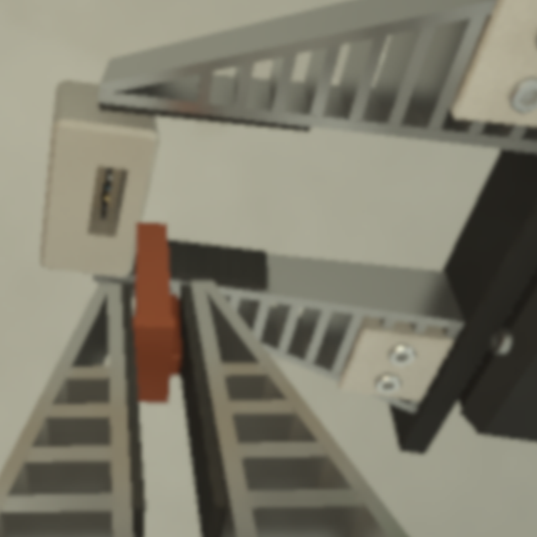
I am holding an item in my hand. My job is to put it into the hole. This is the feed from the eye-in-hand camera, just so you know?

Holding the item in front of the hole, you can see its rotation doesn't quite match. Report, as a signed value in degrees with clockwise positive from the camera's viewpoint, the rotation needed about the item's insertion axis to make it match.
+9 degrees
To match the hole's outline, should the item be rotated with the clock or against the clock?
with
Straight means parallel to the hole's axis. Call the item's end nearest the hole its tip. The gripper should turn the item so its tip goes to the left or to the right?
So the tip goes to the left.
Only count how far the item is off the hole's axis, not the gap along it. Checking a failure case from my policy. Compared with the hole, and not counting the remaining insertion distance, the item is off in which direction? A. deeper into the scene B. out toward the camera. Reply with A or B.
A
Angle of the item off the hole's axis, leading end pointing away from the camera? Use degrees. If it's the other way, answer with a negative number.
0
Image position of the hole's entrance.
(107, 203)
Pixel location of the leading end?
(150, 256)
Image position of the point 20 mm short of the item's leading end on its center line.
(151, 347)
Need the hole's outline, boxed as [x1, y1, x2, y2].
[87, 165, 128, 237]
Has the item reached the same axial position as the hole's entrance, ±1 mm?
No
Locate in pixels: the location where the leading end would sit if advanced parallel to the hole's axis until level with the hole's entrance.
(145, 208)
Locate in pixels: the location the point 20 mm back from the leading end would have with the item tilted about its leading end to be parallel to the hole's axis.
(159, 346)
